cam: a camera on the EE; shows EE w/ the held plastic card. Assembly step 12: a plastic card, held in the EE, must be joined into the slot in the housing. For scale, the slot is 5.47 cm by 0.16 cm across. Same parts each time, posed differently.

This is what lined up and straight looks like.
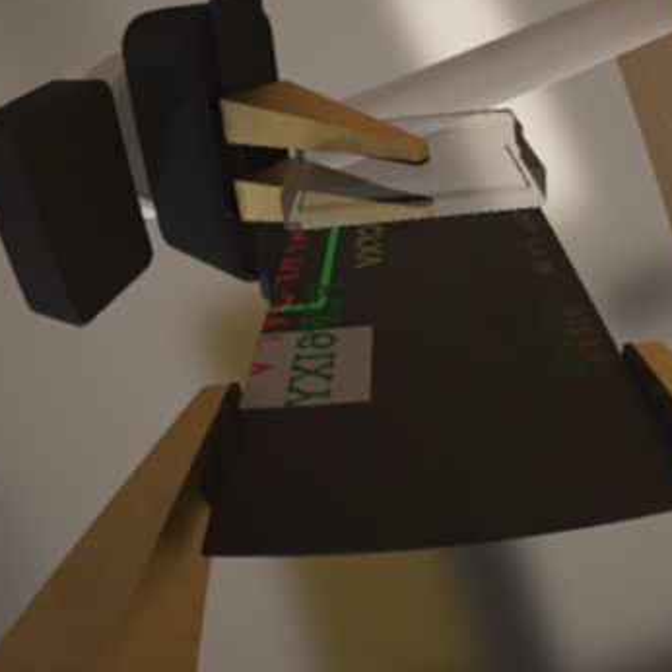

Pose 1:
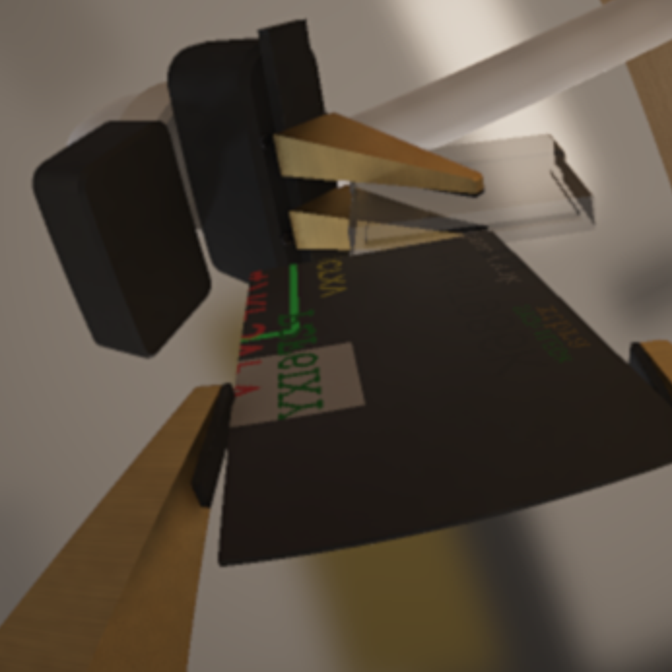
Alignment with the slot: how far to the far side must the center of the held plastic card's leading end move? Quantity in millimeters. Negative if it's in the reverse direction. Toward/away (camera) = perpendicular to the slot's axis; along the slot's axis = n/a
7

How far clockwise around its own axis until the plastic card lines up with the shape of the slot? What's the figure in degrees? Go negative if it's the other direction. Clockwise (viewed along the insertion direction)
-1

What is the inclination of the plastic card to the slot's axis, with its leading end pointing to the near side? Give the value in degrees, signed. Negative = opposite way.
-6

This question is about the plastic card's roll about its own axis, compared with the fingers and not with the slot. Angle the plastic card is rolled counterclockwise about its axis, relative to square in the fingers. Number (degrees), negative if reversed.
1

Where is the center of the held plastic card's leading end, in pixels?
x=373, y=252

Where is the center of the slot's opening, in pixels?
x=474, y=229
